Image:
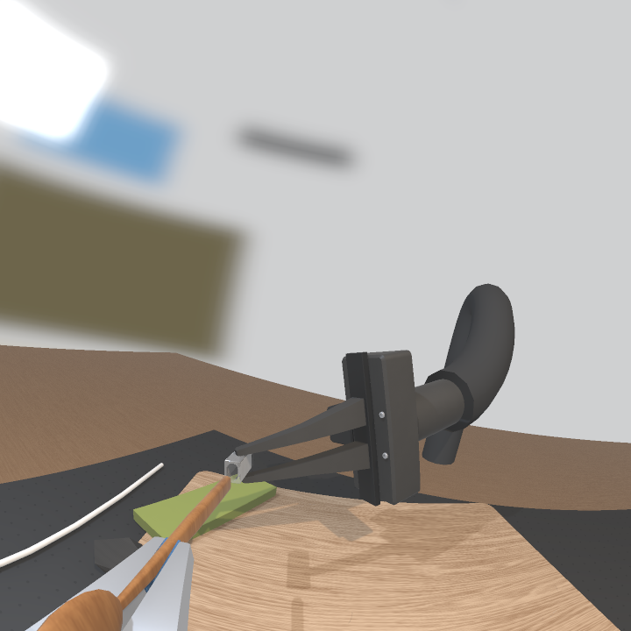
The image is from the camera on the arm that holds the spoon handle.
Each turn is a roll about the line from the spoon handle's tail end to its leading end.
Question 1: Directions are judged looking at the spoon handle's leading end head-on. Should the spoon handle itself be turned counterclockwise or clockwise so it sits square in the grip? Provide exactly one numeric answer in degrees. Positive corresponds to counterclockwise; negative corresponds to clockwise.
-2

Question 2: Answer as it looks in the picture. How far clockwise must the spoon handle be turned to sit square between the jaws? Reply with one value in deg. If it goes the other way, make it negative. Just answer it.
-2
